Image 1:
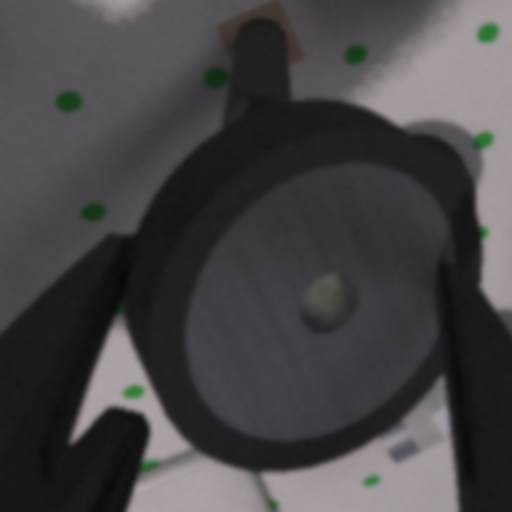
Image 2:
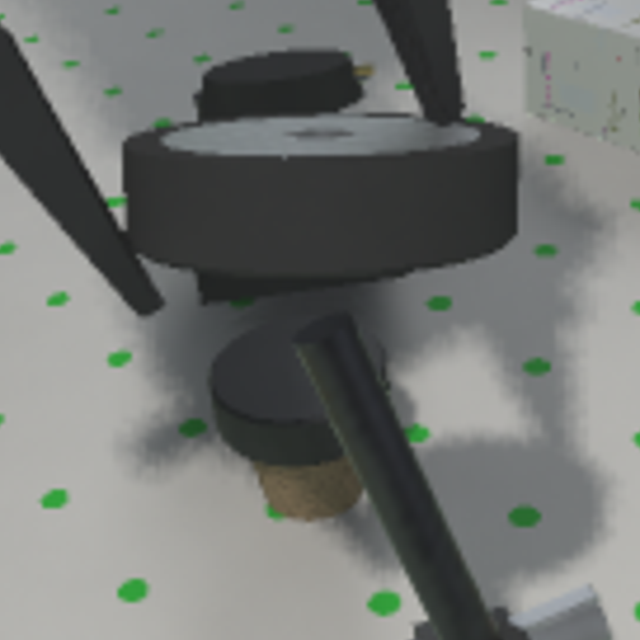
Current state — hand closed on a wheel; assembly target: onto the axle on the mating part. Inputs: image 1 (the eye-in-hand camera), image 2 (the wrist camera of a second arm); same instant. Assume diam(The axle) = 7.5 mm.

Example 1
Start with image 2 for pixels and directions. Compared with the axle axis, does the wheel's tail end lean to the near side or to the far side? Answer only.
far side
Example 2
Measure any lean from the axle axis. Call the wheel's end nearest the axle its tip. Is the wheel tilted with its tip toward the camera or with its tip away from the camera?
It's tilted 2° with its tip toward the camera.
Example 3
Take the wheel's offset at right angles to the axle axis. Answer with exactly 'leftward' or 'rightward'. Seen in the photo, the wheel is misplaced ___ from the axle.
rightward
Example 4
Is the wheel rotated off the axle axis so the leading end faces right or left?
left
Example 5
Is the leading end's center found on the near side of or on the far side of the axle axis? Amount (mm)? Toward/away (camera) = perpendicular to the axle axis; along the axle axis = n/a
1.5 mm to the far side
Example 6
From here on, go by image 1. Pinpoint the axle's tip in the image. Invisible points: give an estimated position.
(255, 232)
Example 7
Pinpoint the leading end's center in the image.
(290, 259)
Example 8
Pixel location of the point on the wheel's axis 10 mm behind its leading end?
(323, 296)
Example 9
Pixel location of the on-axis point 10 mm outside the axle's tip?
(255, 262)
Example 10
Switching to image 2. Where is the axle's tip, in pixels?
(322, 328)
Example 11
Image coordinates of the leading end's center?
(322, 235)
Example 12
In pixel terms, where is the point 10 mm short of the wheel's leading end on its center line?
(320, 149)
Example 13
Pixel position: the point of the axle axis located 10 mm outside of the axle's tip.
(287, 252)
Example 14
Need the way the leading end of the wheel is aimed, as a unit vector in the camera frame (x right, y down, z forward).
[-0.02, 0.95, 0.32]
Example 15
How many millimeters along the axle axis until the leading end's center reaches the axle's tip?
9.7 mm
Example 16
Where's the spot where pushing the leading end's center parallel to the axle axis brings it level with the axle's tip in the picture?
(354, 308)
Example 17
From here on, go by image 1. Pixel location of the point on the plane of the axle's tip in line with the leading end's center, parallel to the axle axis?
(288, 230)
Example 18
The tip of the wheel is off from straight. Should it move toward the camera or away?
away
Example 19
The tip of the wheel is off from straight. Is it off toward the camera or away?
toward
